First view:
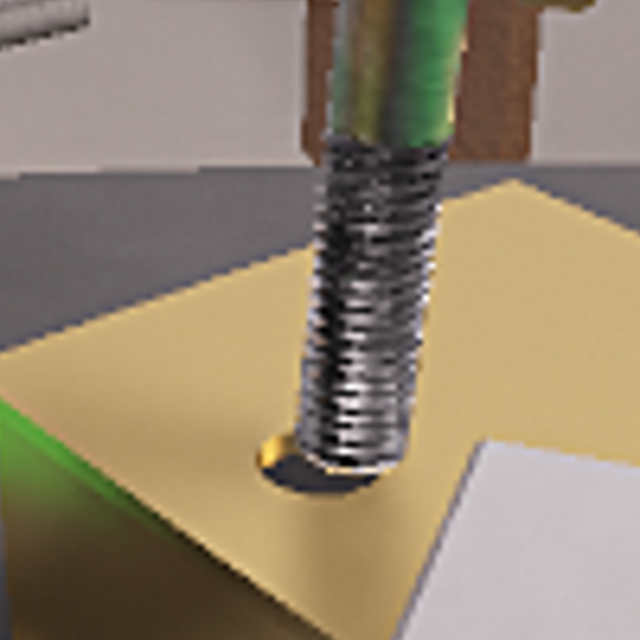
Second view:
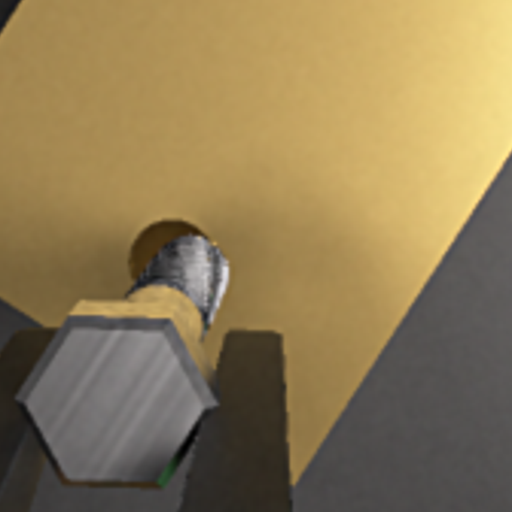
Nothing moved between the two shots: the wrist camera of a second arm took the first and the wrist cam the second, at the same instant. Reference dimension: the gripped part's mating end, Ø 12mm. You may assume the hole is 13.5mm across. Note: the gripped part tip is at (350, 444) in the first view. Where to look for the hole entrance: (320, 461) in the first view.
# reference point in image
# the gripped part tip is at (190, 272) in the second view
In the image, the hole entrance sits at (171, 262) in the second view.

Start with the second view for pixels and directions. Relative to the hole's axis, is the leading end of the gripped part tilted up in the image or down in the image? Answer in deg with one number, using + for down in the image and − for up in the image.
-2

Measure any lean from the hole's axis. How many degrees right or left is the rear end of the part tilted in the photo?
4° right.

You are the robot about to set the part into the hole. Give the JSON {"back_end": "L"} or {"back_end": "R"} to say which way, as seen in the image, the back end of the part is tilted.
{"back_end": "R"}

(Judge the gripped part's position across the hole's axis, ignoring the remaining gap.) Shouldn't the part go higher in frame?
Yes

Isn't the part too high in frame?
No
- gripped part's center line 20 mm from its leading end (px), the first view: (370, 275)
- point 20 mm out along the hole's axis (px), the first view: (327, 290)
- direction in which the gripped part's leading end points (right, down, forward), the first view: [-0.09, 0.81, 0.58]
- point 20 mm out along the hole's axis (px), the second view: (144, 284)
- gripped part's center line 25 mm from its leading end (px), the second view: (169, 309)
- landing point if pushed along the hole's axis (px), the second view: (194, 269)
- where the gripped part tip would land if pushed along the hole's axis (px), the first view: (349, 472)
